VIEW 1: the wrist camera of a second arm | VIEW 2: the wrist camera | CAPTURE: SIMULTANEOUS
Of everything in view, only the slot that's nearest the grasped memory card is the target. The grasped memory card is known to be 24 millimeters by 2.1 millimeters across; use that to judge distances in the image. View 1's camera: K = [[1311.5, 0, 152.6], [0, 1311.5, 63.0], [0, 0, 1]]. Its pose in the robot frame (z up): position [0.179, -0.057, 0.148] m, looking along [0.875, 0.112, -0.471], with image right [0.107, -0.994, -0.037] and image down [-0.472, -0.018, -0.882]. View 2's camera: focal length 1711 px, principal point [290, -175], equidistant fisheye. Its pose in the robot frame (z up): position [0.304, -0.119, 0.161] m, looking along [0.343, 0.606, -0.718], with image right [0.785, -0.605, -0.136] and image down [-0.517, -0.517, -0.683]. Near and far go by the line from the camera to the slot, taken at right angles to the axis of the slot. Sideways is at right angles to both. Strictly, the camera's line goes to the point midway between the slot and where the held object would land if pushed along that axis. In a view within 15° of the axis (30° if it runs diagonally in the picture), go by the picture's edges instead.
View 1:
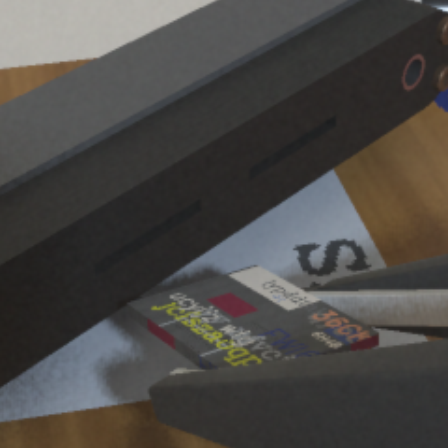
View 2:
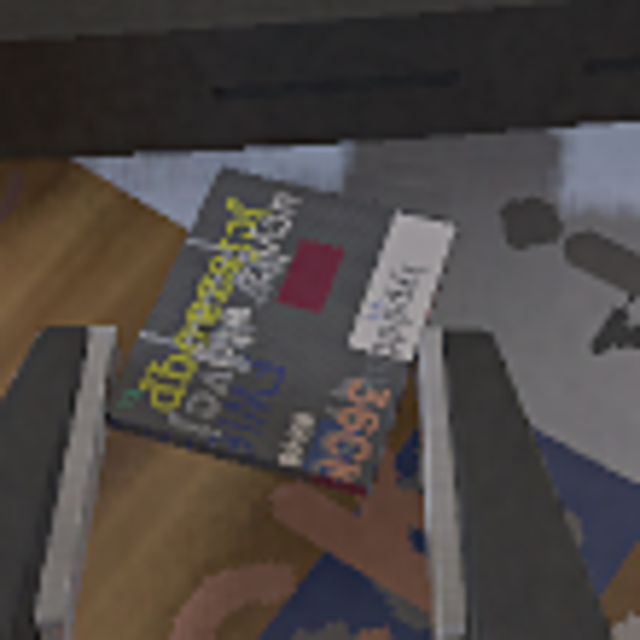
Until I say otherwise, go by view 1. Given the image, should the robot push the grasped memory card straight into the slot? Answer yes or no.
No. Swing the grasped memory card's rear end 20° to the far side, pivoting on its leading end. Roll it 7° counterclockwise, as seen from its rear end. Move the grasped memory card 4 mm toward the top of the picture and 4 mm to the near side. Then slide it straight in.
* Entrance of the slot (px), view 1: [149, 236]
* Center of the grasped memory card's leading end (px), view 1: [193, 289]
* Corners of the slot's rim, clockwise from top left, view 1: [94, 264], [200, 198], [201, 210], [95, 277]
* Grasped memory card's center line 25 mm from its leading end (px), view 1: [281, 345]
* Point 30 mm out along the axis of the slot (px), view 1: [293, 316]
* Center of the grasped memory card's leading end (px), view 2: [337, 199]
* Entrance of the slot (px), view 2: [335, 86]
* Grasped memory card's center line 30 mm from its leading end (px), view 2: [240, 439]
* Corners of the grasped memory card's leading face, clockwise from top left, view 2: [221, 164], [458, 219], [456, 234], [221, 179]
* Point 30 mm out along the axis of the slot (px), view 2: [335, 361]
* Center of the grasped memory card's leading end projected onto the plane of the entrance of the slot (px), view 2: [337, 116]
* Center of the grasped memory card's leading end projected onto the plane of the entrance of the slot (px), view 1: [149, 264]
